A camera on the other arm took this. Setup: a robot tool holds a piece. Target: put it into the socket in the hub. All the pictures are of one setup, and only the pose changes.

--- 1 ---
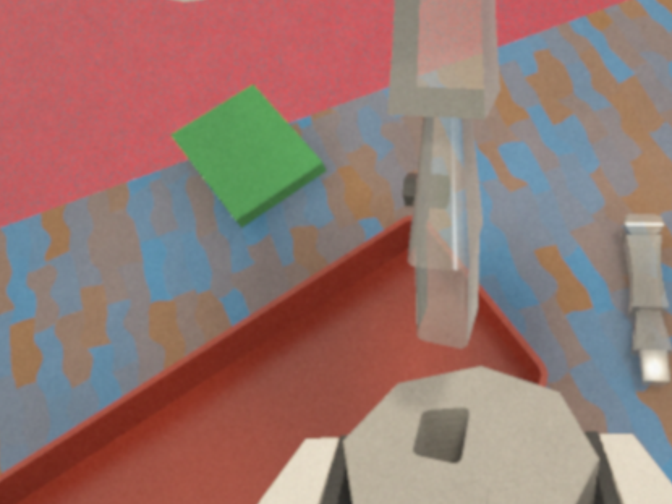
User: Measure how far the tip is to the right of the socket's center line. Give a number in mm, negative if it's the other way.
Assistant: 2.0
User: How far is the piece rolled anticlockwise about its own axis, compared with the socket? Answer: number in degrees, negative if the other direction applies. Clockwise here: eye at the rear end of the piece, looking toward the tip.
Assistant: -2
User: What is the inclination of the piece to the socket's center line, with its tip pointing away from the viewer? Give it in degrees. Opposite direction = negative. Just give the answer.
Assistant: -4
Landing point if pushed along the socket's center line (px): (454, 440)

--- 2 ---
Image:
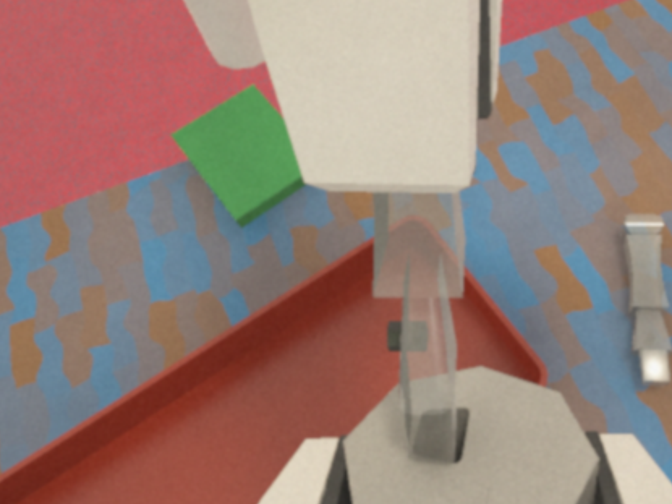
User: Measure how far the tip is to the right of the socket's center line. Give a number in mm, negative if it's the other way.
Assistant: -1.4
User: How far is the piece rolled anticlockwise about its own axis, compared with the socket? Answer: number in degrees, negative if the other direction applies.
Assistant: 6
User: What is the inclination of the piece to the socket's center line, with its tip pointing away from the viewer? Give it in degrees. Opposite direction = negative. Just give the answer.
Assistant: 0
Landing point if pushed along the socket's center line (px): (433, 440)

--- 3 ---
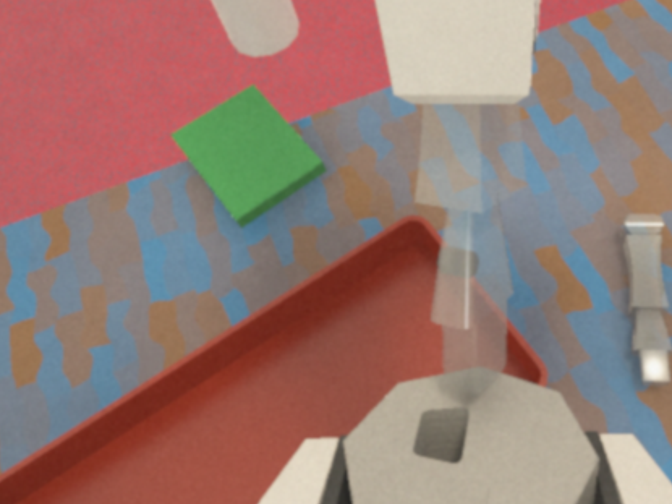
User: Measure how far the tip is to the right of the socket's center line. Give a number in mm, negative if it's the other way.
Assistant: 5.7
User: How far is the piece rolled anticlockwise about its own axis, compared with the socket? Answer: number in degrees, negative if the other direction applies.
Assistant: -22
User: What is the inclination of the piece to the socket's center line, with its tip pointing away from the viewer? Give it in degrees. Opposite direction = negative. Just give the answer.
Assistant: -8
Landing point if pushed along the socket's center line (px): (474, 391)

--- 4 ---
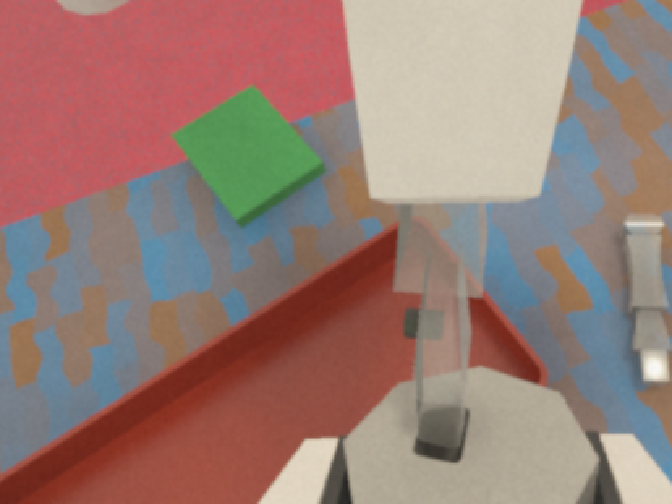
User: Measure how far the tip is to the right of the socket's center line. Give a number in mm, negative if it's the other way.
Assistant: 0.1
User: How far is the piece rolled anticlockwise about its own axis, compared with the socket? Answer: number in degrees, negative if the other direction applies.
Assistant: 3
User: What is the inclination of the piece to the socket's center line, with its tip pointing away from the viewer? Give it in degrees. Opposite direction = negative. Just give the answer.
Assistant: 5
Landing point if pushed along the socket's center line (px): (441, 423)

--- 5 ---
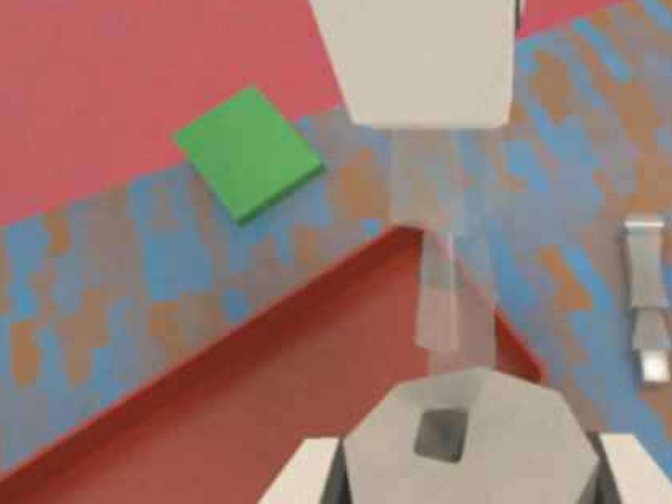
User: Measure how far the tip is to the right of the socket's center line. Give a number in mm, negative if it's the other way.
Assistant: 3.7
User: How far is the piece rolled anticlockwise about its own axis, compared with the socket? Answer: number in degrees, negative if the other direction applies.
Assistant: -18
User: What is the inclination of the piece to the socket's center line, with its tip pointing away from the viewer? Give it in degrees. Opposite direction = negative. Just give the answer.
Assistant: 0
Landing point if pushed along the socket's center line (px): (463, 416)

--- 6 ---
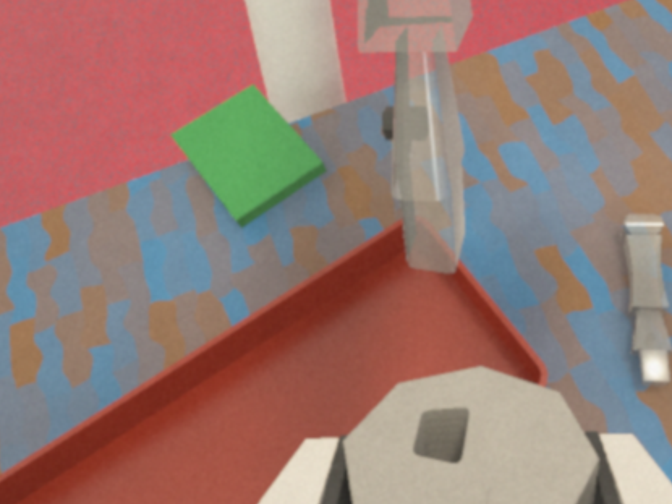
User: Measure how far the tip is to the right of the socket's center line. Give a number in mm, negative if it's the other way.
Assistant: 1.2
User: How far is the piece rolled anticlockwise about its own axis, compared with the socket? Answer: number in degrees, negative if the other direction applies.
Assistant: 0
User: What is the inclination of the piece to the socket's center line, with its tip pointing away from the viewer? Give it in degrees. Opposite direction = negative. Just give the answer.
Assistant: 4
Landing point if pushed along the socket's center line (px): (446, 405)

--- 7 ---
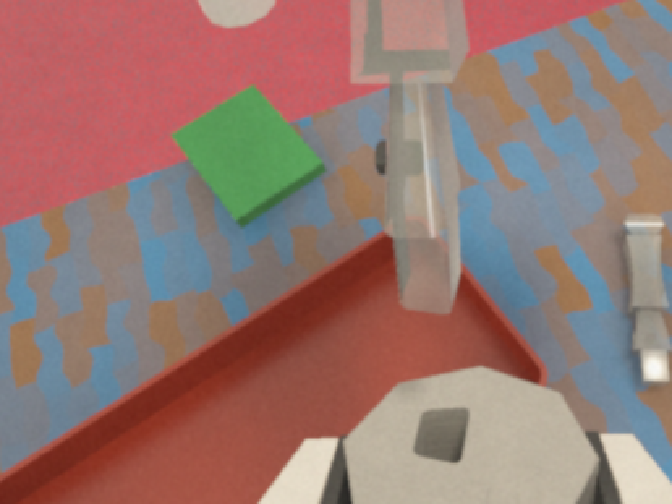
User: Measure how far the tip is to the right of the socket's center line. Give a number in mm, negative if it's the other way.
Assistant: 0.0
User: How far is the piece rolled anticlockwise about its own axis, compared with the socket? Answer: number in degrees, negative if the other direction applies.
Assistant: 0
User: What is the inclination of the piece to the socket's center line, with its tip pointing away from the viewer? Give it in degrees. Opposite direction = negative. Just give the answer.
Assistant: 0
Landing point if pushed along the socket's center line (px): (441, 432)

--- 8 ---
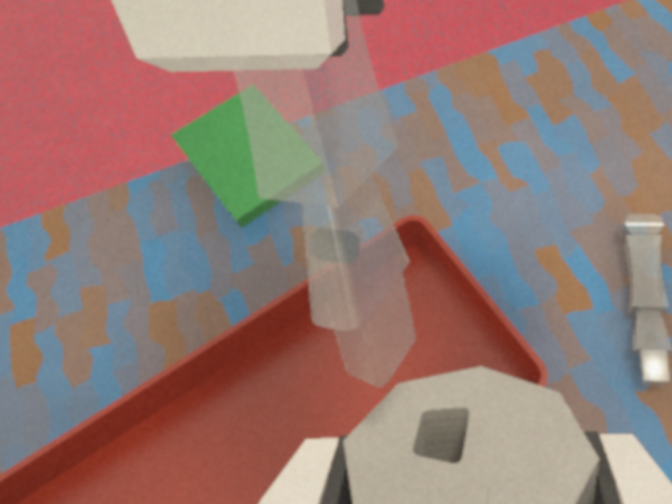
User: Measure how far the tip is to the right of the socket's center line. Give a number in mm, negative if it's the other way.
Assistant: -8.1
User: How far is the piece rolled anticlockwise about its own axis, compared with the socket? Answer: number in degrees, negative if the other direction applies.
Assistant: -16
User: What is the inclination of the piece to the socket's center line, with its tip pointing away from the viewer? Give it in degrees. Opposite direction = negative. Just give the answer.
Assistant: 4
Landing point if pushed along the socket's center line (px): (389, 430)
